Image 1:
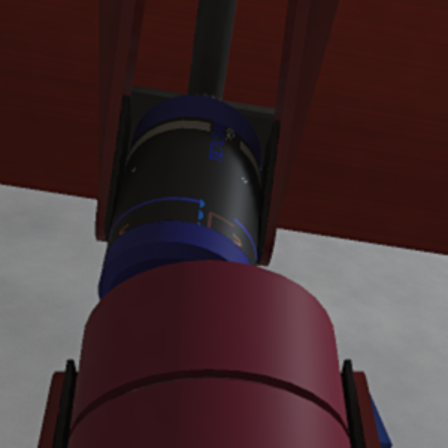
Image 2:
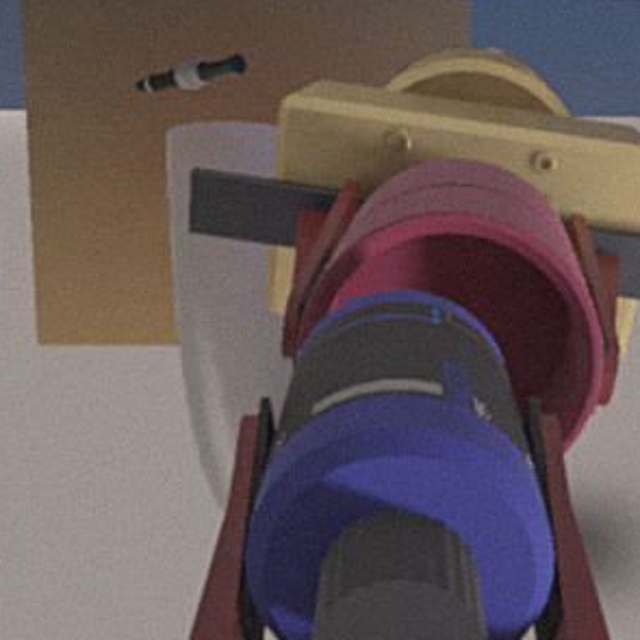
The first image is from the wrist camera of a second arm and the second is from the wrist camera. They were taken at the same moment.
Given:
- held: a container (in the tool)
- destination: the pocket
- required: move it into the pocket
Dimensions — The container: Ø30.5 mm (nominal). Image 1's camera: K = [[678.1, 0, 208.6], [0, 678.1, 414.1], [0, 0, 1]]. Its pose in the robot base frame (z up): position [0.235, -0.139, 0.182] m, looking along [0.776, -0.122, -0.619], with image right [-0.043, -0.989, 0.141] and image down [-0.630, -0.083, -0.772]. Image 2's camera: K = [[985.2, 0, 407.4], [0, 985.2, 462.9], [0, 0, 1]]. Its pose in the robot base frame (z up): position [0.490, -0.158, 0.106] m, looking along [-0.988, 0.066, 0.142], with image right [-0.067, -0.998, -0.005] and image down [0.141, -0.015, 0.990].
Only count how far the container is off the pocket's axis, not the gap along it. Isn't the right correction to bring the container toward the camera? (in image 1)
No

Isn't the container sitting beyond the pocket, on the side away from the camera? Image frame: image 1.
No

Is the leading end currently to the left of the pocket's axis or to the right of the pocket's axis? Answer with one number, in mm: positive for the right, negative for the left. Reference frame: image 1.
-6.6

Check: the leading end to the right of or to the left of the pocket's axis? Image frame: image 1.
Left

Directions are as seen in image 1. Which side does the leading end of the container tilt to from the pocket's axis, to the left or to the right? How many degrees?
4° left

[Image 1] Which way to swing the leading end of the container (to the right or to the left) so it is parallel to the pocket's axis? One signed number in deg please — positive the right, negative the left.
+4
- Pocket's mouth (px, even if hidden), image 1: (209, 352)
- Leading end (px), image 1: (174, 309)
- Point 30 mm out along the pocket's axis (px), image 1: (209, 242)
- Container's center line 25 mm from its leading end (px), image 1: (186, 223)
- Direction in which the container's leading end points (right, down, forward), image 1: [-0.08, 0.83, -0.56]
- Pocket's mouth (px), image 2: (448, 367)
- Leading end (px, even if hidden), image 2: (399, 390)
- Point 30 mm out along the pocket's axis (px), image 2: (441, 448)
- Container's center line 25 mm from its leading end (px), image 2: (399, 466)
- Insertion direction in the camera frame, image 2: [0.07, -0.42, 0.90]
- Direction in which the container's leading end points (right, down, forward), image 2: [-0.01, -0.43, 0.90]
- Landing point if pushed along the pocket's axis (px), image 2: (404, 366)
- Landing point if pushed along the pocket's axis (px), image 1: (173, 349)
